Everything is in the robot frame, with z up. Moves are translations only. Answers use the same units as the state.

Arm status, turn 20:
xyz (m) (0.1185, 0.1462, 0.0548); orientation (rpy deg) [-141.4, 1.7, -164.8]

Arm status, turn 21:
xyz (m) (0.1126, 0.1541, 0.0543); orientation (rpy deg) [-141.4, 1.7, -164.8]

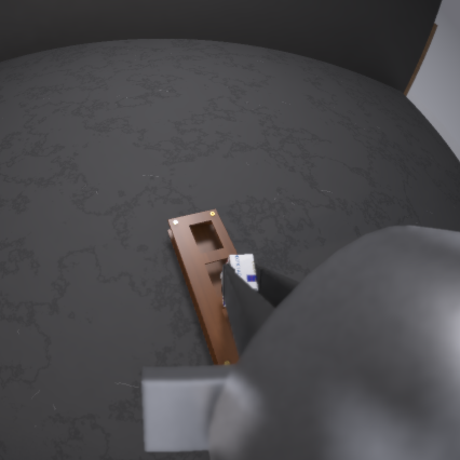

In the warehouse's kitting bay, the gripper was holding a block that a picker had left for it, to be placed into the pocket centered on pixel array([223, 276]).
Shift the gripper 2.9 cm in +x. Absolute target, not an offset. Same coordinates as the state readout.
(0.1416, 0.1541, 0.0543)
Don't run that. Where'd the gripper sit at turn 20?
(0.1185, 0.1462, 0.0548)
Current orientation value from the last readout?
[-141.4, 1.7, -164.8]
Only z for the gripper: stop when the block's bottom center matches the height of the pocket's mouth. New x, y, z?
(0.1126, 0.1541, 0.0387)
